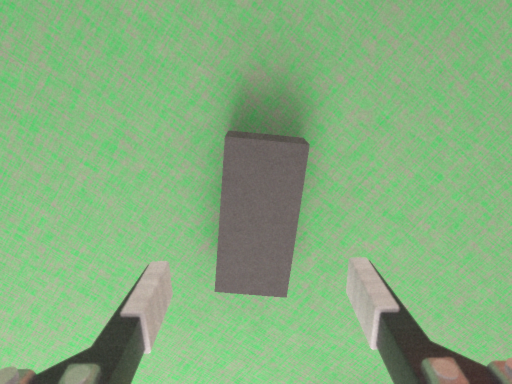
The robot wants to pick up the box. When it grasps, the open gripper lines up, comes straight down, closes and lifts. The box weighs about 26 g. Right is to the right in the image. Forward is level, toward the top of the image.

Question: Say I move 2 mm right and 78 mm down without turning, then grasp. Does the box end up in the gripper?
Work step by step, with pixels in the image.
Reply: Open fingertips: [208, 202] and [314, 200]
Their height above the table: 17 mm
Way in: clear.
The fingers overlap it by 7 mm from their tips.
Width at the pads: 46 mm
Once gripped, the pads press on it about 5° from head-on.
Weight: about 26 g
Center of mass: [258, 215], 11 mm horizontally from the middle of where it's gripped
The pads can hold that.
Answer: Yes

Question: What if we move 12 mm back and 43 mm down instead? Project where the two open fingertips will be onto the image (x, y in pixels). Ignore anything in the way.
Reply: [195, 249] and [320, 247]
